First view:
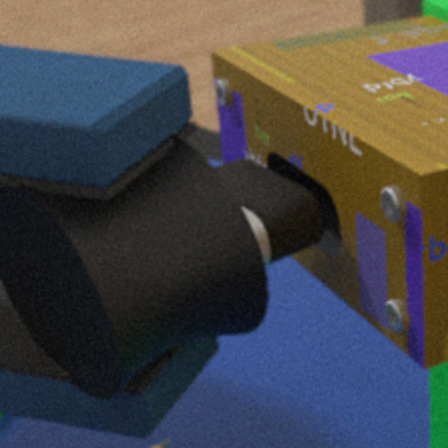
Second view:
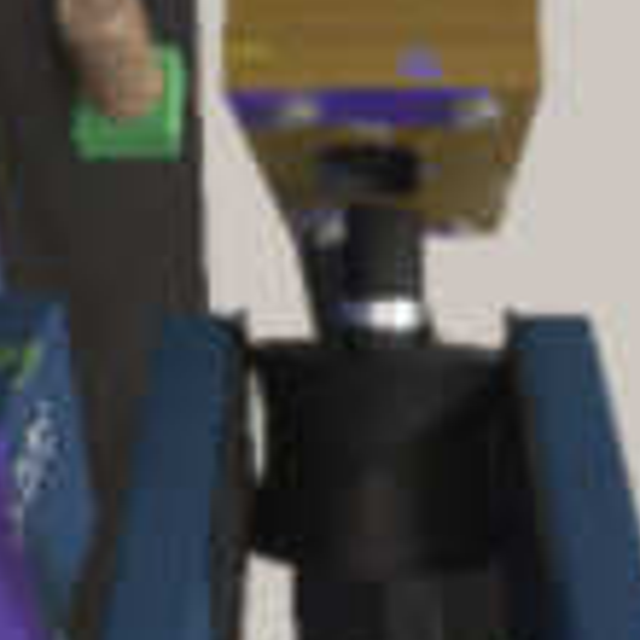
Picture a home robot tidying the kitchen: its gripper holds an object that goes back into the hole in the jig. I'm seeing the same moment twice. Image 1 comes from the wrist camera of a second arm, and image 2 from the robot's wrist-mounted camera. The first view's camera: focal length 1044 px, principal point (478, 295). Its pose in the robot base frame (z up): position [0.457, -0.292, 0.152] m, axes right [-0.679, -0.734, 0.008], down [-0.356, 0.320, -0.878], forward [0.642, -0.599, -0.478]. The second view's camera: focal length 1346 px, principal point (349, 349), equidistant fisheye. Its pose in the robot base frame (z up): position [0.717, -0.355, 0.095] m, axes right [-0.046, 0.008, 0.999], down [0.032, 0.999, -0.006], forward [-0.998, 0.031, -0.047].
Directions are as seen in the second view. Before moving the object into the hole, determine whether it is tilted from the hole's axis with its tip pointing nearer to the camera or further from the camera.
nearer
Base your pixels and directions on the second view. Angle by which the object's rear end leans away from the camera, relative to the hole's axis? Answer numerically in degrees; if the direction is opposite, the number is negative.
10
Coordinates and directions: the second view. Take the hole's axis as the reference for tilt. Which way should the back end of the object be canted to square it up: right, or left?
It should be canted right.
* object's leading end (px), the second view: (384, 207)
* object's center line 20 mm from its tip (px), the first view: (155, 246)
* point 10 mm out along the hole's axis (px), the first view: (237, 219)
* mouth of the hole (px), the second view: (366, 174)
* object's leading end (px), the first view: (280, 198)
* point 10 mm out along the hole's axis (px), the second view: (367, 268)
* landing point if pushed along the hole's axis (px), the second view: (383, 175)
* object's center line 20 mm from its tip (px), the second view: (377, 399)
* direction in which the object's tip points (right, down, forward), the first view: [0.71, -0.37, 0.60]
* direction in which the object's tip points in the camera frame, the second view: [0.03, -1.00, -0.07]
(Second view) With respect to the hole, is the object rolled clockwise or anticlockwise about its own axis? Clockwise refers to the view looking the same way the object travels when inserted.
clockwise
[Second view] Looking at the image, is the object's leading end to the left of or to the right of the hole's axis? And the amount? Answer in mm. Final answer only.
right, 1.8 mm
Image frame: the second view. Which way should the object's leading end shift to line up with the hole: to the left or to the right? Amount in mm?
left, 1.8 mm
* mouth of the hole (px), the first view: (301, 203)
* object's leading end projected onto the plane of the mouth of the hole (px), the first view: (302, 193)
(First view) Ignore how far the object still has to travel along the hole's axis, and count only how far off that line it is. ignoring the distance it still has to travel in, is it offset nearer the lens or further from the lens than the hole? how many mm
nearer the lens, 1.3 mm
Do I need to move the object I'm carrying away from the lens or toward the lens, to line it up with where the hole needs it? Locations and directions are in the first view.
I need to move it away from the lens.
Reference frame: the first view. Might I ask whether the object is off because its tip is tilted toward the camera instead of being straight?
No
